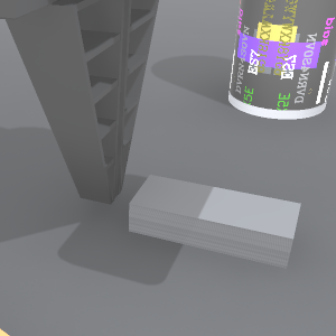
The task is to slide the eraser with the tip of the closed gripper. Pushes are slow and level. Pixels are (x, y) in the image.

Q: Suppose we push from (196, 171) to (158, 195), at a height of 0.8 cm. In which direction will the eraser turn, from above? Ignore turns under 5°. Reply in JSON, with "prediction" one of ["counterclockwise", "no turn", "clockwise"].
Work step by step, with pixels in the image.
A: In the image, it goes mostly left.
The center of mass is at (212, 217). Projected to the push's height, it's at (213, 213).
The push's line passes above the center of mass.
Pushing left, above the center of mass, turns it counterclockwise.
Answer: {"prediction": "counterclockwise"}
